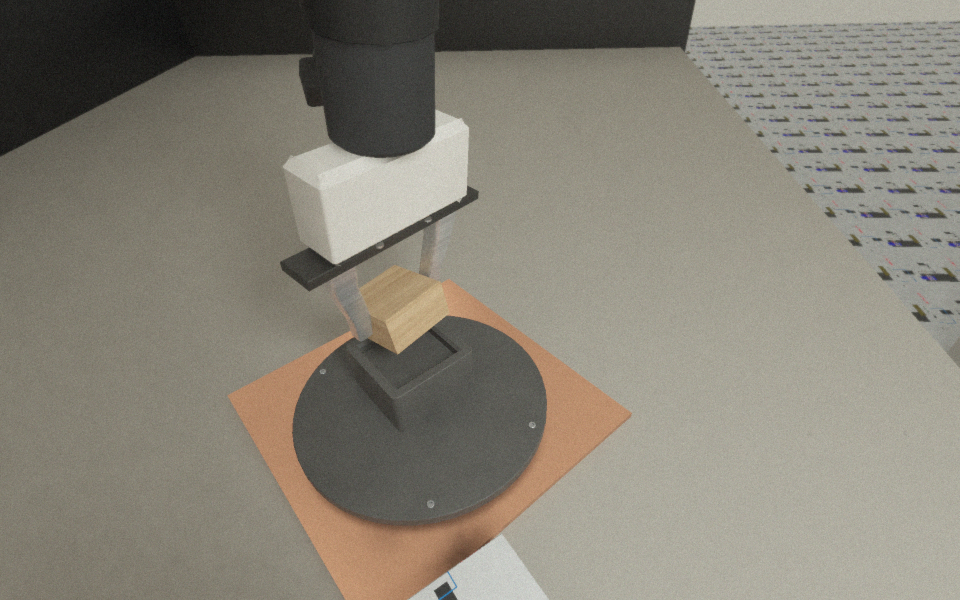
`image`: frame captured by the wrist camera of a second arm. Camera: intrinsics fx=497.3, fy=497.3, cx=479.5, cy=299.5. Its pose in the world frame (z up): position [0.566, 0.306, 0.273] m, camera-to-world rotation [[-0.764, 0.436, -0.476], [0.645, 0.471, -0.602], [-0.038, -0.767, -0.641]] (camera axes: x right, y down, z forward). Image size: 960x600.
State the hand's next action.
Swing the held object's tail end 7° to the right and 6° toward the viewer, pivoting on its bottom. Turn it 9° clockwise, as seen from its tail end. Move the held object 1 mm to the right and 8 mm toward the viewer. Then push it straight in.
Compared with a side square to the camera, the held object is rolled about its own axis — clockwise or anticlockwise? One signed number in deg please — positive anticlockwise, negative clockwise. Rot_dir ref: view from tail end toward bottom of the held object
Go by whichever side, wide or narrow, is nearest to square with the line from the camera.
29
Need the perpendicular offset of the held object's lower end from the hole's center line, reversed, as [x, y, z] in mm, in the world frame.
[2.5, 7.4, 0.0]
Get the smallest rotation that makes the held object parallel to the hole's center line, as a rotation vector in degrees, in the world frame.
[-9, -4, 0]
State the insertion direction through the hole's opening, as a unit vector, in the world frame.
[0.00, 0.00, -1.00]
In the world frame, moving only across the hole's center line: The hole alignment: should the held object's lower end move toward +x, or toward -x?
+x
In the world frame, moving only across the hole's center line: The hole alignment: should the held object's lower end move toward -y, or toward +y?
+y
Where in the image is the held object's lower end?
(401, 322)
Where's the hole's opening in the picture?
(408, 347)
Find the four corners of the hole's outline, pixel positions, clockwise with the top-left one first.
(359, 345), (417, 314), (457, 349), (397, 386)
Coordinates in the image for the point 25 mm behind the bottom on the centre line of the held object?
(390, 291)
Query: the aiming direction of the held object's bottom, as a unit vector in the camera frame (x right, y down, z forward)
[0.19, 0.80, 0.57]
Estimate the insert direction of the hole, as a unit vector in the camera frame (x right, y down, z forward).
[0.04, 0.77, 0.64]
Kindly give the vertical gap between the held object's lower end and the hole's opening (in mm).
15 mm
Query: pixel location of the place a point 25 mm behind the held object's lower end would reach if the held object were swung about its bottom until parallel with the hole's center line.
(396, 292)
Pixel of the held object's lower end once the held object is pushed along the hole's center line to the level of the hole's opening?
(405, 339)
